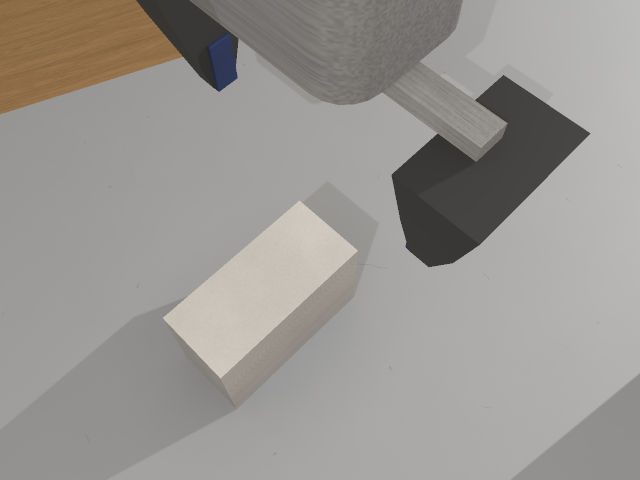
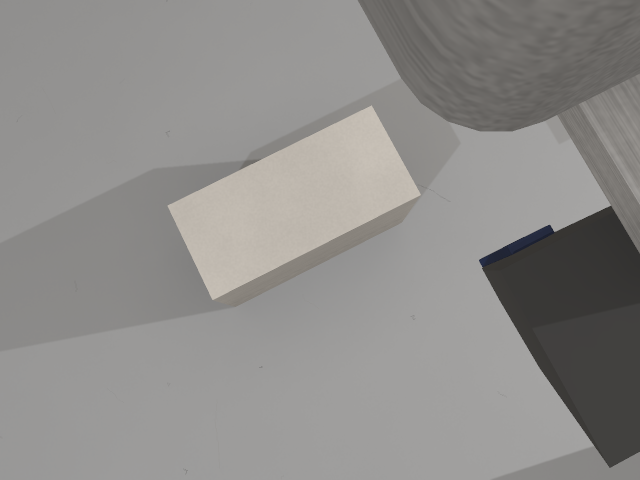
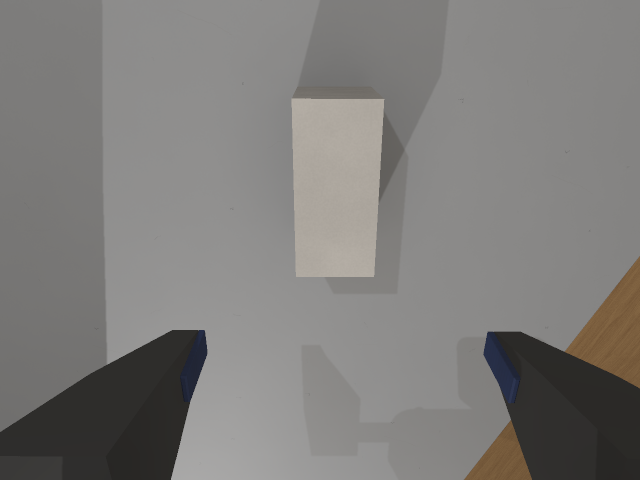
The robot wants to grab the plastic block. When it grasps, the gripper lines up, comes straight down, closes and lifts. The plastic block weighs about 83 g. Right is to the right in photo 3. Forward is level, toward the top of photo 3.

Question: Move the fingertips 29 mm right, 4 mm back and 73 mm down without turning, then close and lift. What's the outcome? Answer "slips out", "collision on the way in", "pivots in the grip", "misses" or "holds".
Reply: collision on the way in

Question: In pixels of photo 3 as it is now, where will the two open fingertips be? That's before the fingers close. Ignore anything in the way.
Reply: [309, 249] and [493, 250]

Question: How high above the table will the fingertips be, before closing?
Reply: 18 mm

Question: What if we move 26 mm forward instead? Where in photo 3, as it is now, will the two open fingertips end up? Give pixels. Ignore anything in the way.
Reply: [196, 263] and [499, 264]
